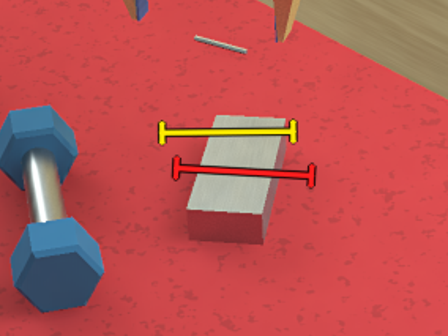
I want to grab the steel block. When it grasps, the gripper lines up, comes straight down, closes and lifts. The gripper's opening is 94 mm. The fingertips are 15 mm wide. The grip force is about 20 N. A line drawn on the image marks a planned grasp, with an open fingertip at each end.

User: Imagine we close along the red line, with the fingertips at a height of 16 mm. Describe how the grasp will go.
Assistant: It's held firmly, and lifts cleanly.
